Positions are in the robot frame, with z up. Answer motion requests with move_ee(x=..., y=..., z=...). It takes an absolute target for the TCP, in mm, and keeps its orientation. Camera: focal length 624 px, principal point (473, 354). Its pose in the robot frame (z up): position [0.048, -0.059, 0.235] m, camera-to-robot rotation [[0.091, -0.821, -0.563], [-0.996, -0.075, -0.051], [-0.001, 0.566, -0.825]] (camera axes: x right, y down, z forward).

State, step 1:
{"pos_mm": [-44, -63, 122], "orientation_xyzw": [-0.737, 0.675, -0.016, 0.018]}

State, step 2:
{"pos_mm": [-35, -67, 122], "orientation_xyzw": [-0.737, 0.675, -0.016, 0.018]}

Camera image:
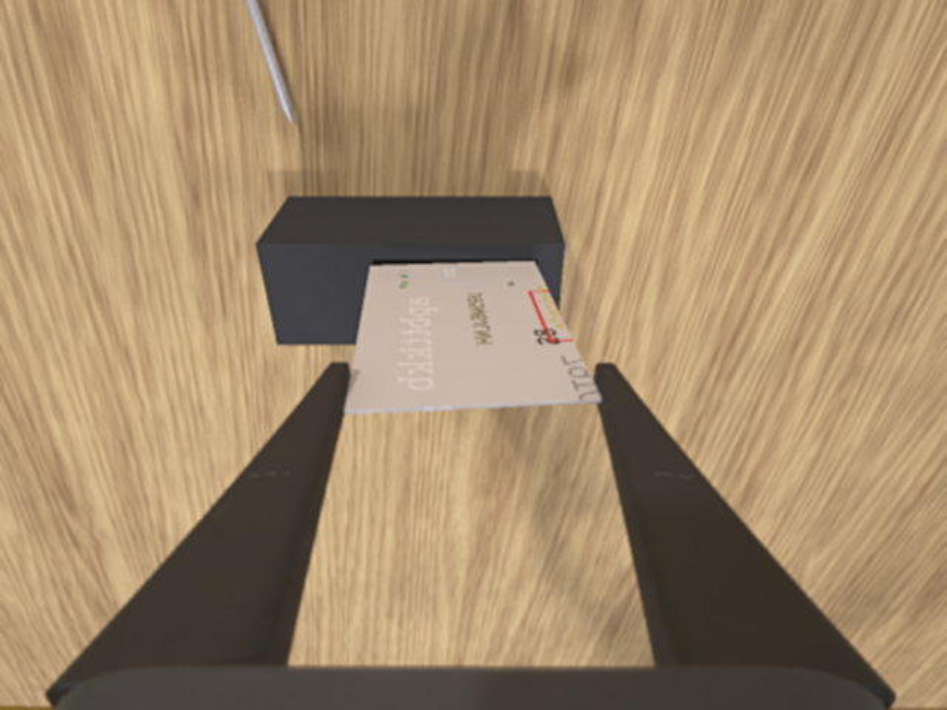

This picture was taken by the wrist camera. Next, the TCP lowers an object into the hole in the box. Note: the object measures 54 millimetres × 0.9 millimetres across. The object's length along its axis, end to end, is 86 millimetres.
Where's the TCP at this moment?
[-35, -67, 122]
